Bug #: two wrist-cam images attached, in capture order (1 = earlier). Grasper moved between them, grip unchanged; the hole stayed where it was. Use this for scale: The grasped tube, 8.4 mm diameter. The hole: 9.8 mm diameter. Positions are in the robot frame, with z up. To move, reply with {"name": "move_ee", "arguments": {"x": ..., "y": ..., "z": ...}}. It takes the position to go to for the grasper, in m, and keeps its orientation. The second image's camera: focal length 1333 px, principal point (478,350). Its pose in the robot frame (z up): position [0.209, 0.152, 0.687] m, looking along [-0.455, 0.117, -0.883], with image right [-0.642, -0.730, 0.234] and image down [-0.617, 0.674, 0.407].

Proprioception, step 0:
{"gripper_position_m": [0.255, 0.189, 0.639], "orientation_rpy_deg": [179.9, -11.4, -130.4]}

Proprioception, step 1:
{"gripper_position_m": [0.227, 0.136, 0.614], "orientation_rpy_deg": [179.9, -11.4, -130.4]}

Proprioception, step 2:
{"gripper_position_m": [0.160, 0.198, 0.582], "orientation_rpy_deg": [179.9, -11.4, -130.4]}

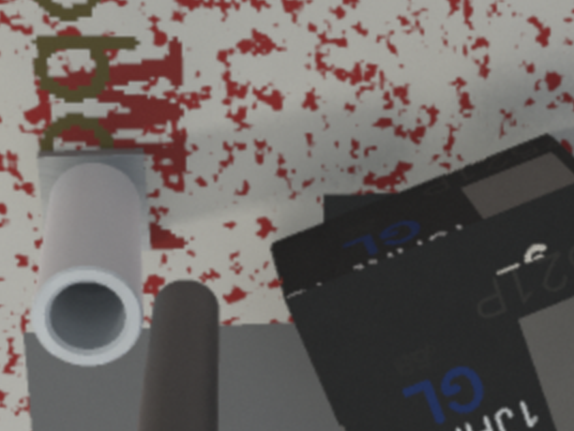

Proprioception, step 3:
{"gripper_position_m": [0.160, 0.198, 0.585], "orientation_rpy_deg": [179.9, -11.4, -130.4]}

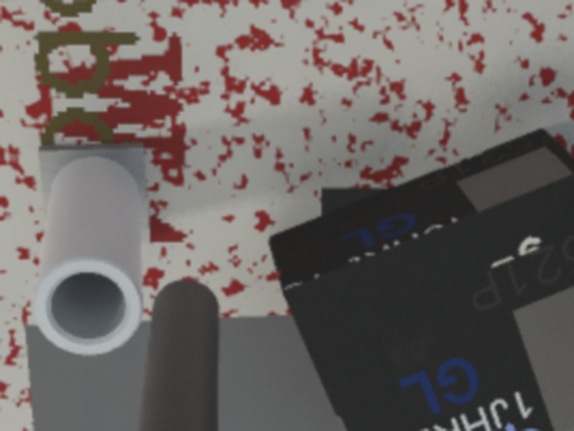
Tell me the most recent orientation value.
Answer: [179.9, -11.4, -130.4]

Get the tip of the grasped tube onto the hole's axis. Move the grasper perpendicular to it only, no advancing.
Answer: {"name": "move_ee", "arguments": {"x": 0.166, "y": 0.210, "z": 0.585}}
